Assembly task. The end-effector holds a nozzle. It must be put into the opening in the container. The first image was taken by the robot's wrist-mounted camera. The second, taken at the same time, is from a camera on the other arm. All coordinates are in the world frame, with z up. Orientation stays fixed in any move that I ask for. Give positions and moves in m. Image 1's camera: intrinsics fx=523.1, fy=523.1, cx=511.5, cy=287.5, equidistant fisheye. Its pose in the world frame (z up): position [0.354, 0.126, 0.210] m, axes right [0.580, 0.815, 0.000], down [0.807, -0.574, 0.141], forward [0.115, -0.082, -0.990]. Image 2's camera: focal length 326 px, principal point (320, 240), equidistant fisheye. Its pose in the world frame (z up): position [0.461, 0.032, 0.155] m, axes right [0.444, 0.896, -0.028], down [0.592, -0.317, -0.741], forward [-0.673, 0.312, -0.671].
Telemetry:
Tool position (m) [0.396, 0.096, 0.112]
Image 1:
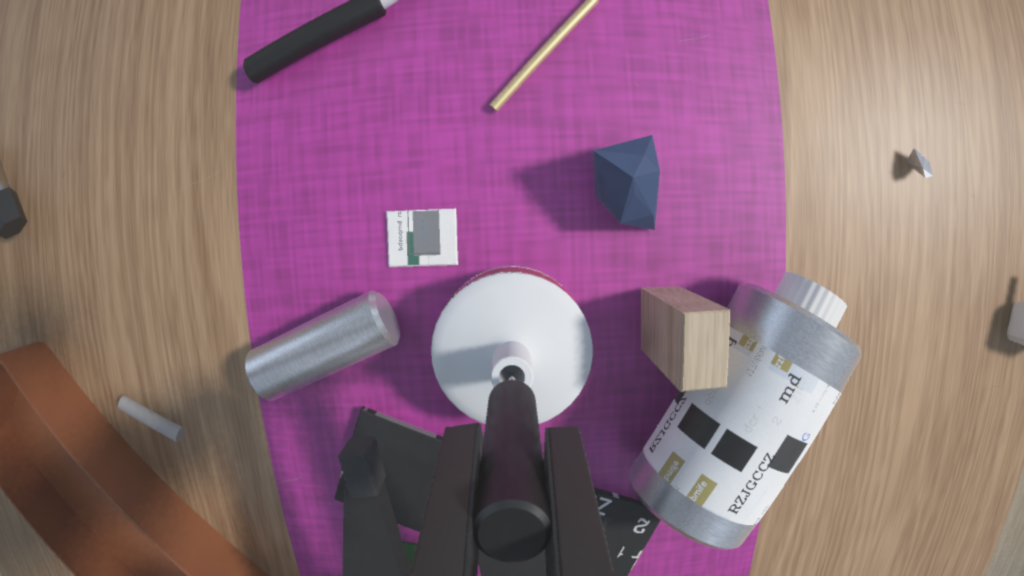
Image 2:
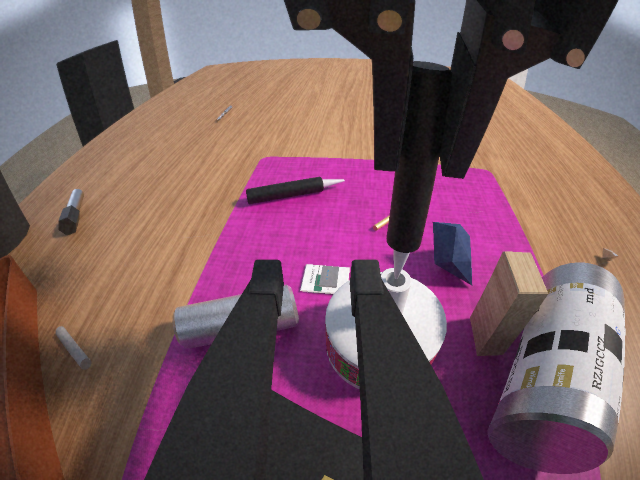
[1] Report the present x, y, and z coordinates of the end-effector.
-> [0.396, 0.096, 0.112]
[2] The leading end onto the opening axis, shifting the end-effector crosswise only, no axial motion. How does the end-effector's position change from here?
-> [0.000, 0.000, 0.000]
